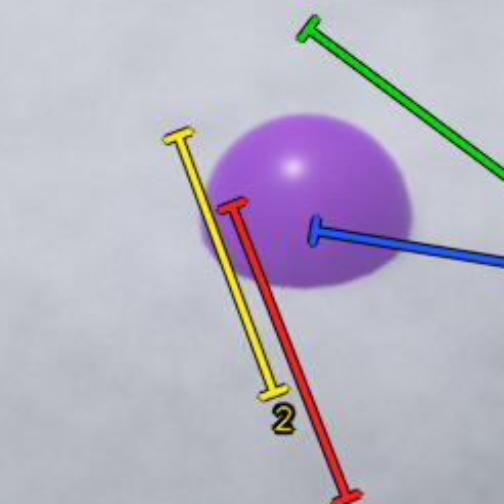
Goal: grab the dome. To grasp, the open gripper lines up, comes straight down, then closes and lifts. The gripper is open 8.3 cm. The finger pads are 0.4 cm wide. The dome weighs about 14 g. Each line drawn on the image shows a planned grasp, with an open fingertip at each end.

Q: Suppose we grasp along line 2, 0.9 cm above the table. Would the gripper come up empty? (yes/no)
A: yes
